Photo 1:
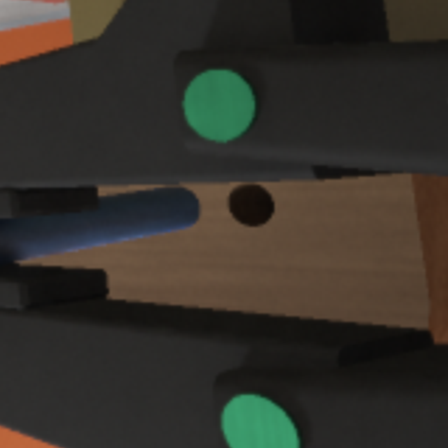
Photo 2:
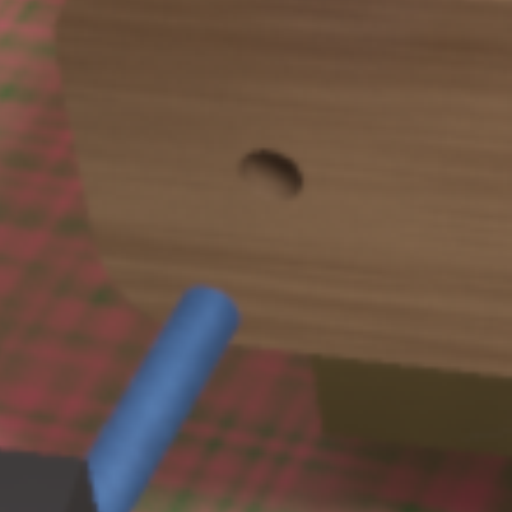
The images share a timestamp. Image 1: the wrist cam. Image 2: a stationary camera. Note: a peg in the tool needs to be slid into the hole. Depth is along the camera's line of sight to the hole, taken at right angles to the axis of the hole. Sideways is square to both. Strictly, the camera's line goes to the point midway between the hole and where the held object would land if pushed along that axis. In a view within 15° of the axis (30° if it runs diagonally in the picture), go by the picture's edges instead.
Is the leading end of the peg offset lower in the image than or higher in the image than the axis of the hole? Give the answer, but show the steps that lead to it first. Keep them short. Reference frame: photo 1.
Tip at (177, 207), hole at (250, 204)
Gap along the axis ≈ 16.1 mm
Pushed straight in, it lands at (252, 199)
Its miss has a component of 5.1 px up in the image
Scale that way ≈ 8.18 px/mm
Offset = 5.1 / 8.18 = 0.6 mm
So: higher

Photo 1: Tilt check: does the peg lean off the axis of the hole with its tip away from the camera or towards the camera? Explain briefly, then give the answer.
If it were straight, the peg would be seen about 31° from end-on
It's seen about 27° from end-on
Its rear end leans 31 - 27 = 4° towards the camera, so its tip points away from the camera
So: away

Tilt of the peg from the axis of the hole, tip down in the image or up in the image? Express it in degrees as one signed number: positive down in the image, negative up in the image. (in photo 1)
-2
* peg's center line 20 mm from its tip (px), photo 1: (81, 223)
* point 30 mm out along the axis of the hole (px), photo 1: (102, 221)
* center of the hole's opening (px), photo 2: (270, 175)
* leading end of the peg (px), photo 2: (210, 311)
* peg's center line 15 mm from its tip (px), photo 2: (136, 436)
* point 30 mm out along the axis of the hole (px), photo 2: (157, 426)
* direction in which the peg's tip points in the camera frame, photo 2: [0.30, -0.65, 0.70]
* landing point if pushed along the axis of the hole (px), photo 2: (268, 181)
